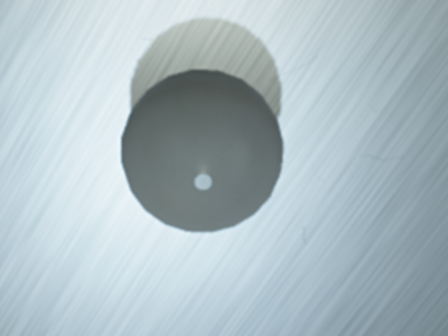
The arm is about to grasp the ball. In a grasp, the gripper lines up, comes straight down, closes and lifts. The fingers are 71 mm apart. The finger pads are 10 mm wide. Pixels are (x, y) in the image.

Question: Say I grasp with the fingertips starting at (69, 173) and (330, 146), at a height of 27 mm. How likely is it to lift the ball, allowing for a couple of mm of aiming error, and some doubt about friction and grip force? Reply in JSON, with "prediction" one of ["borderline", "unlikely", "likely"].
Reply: {"prediction": "likely"}
